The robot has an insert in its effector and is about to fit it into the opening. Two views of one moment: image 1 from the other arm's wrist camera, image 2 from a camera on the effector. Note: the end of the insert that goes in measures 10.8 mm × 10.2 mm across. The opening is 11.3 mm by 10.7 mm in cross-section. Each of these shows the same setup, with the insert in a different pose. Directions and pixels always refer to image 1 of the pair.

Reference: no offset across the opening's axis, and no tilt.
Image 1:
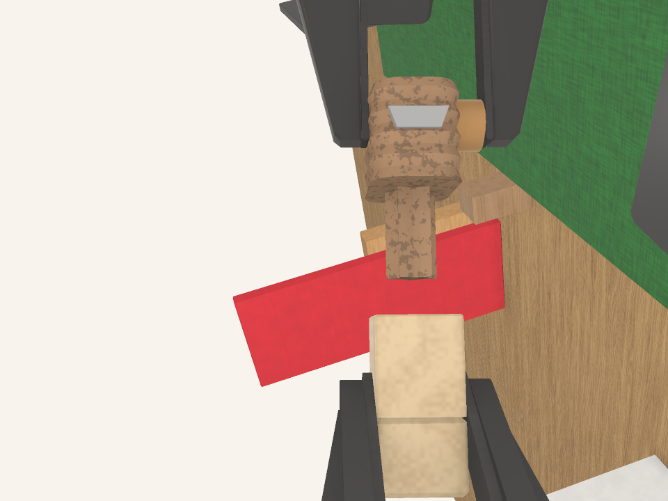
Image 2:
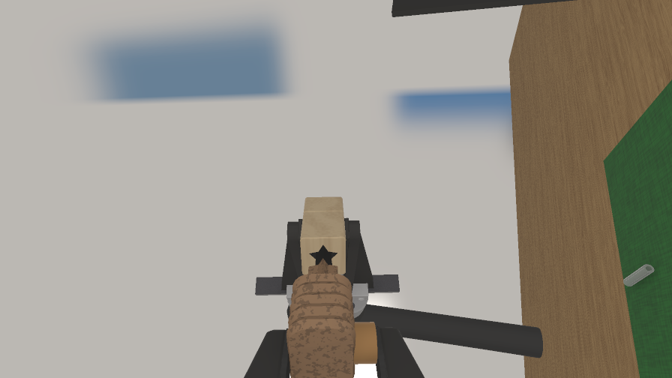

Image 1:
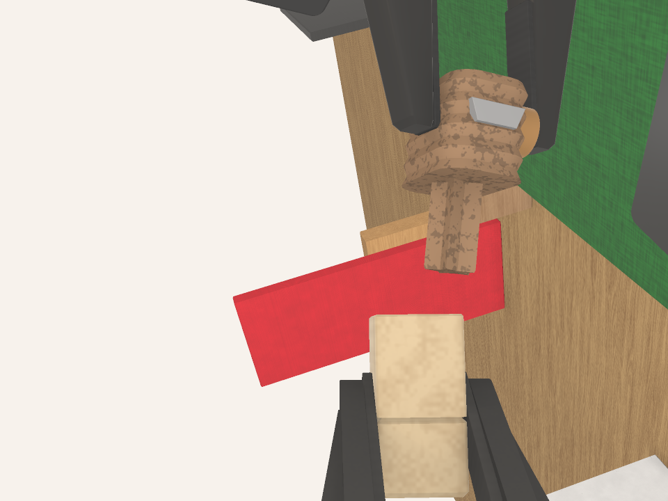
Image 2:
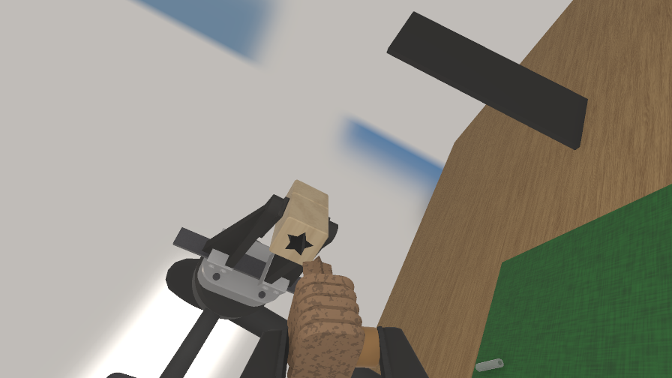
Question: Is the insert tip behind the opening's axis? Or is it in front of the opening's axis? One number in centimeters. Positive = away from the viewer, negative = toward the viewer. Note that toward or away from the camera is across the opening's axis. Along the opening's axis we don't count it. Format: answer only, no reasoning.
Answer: 0.12
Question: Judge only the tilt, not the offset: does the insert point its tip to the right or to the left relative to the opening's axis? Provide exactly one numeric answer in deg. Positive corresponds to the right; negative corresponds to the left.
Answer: -7
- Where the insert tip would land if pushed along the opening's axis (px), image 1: [451, 315]
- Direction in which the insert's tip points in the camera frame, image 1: [-0.11, 0.99, -0.12]

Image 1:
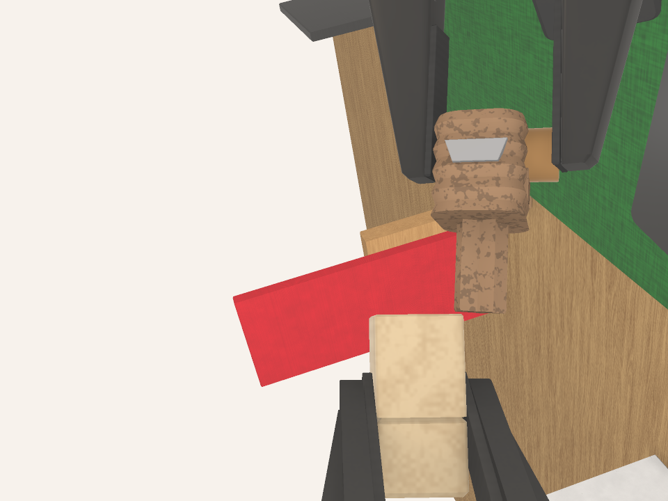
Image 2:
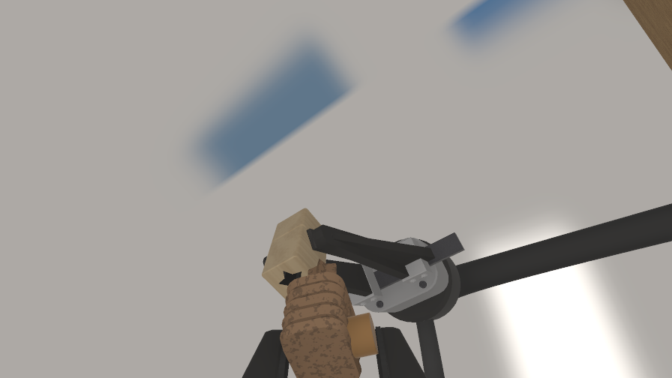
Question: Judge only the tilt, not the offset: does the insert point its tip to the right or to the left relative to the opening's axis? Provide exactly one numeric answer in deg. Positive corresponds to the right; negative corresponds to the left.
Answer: -4
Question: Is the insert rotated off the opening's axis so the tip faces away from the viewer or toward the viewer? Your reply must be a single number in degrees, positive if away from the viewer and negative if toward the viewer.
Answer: -1
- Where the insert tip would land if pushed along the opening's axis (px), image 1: [478, 314]
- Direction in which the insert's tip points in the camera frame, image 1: [-0.06, 0.99, -0.13]

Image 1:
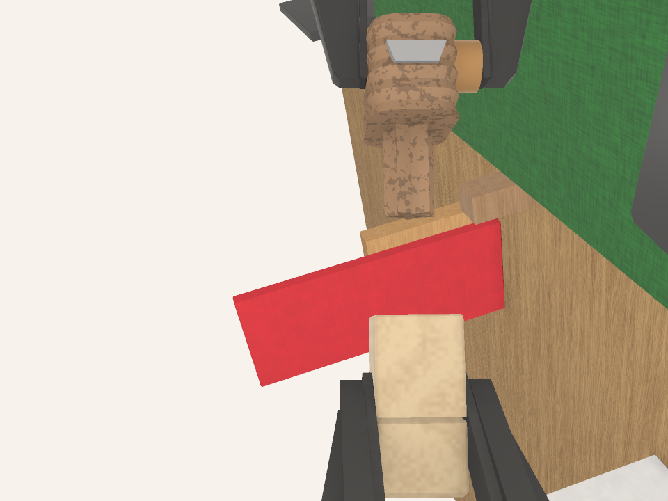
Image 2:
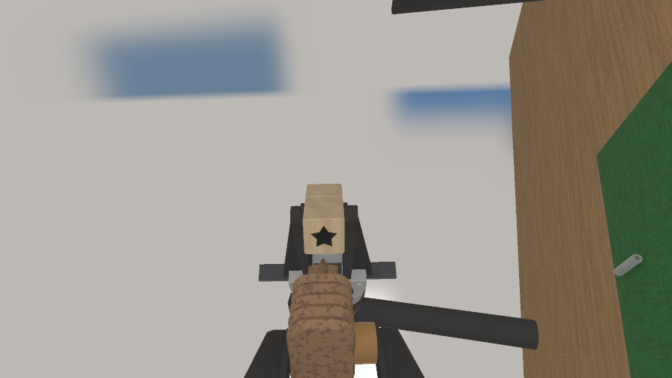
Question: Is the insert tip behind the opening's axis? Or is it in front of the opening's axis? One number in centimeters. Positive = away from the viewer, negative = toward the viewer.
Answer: 0.00
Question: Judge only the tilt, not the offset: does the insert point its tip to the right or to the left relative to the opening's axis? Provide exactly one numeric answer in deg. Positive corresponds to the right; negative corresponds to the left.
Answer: 0
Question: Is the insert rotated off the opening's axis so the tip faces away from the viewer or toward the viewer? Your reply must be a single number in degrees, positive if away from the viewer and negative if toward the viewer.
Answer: 0
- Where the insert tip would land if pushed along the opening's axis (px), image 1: [413, 315]
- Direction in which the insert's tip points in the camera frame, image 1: [0.01, 0.99, -0.12]
